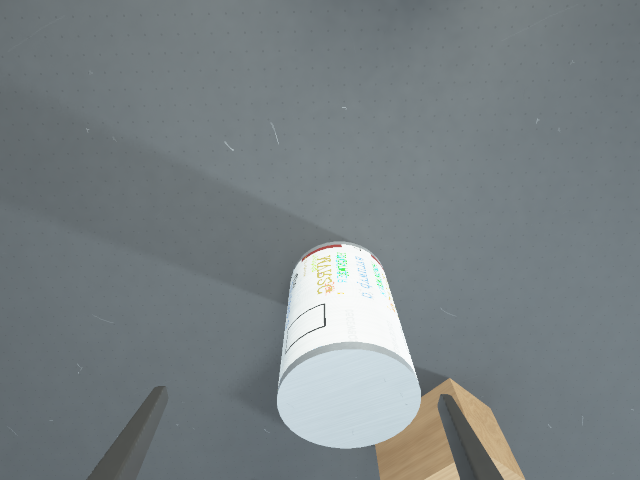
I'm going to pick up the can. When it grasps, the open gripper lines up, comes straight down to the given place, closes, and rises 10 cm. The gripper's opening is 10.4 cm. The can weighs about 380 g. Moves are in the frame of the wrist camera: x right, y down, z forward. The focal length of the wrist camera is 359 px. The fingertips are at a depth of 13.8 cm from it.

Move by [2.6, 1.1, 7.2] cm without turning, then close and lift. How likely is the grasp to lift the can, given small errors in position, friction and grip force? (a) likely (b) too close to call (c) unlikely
a

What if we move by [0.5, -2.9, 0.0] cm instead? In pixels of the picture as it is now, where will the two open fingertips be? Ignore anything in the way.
[180, 315] and [451, 324]

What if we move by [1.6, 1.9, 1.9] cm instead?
[224, 417] and [461, 423]
